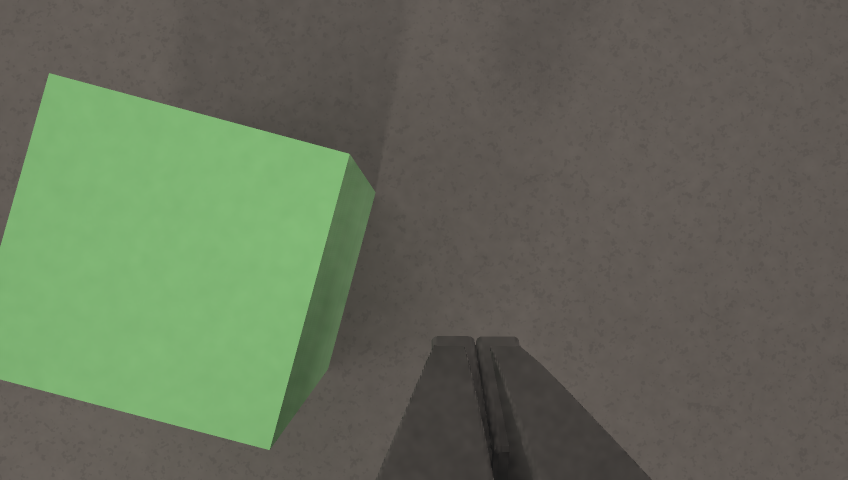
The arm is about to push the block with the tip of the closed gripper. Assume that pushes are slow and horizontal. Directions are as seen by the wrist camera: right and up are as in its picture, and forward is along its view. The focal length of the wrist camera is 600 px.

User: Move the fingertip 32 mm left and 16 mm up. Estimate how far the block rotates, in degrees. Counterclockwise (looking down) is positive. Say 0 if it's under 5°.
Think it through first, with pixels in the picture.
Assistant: The push goes from [472, 386] to [280, 292].
In the picture, it goes mostly left.
The center of mass is at [223, 258]. Projected to the push's height, it's at [211, 258].
The push's line passes through the center of mass.
Pushing left, through the center of mass, slides it with almost no turn.
Answer: 0
